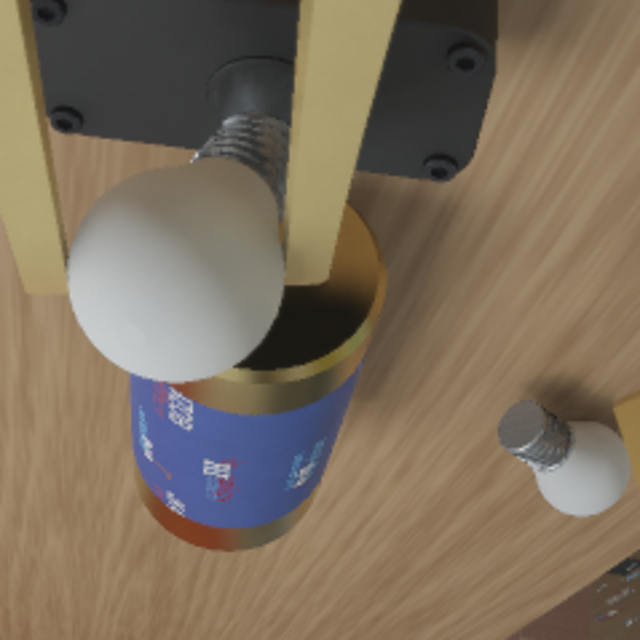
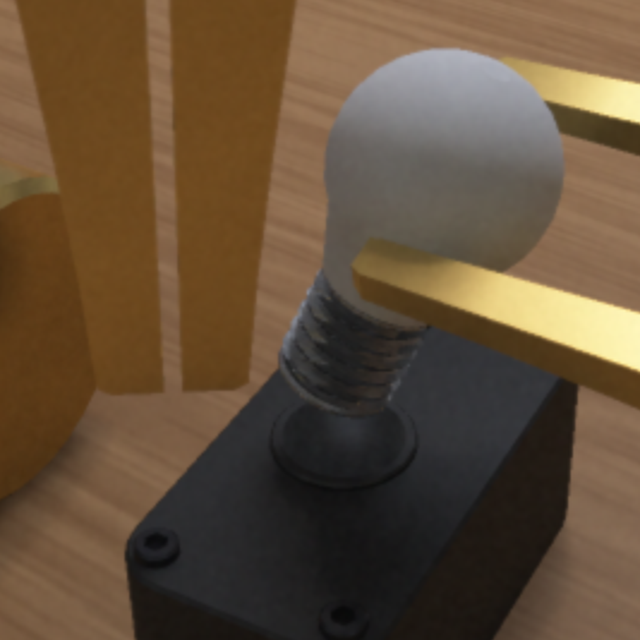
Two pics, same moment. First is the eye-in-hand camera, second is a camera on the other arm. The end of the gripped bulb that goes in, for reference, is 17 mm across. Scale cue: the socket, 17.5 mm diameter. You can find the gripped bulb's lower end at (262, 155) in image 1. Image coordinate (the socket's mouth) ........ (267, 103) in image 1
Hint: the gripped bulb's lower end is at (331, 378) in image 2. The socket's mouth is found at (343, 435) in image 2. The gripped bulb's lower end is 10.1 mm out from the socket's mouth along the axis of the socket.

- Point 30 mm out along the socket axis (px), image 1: (238, 249)
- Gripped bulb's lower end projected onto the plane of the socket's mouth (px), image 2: (333, 435)
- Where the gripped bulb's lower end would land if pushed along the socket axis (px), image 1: (271, 109)
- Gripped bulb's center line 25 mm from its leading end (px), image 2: (407, 236)
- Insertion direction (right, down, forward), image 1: [0.16, -0.81, 0.57]
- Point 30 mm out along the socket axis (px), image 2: (341, 259)
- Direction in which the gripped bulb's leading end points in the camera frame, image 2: [-0.36, 0.76, 0.55]
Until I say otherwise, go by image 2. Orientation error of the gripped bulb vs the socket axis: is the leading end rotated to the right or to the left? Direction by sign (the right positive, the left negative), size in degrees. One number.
-24
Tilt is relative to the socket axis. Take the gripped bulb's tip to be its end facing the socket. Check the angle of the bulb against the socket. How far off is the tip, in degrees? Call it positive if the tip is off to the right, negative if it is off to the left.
-24°
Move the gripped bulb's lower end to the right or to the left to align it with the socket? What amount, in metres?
0.0015 m right
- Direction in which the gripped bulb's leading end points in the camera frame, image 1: [0.35, -0.51, 0.78]
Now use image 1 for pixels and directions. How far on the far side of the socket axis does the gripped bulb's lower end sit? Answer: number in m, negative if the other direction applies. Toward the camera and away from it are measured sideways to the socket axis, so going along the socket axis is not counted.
+0.0012
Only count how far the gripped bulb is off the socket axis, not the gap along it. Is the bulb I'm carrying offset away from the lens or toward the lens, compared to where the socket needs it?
It's offset away from the lens.
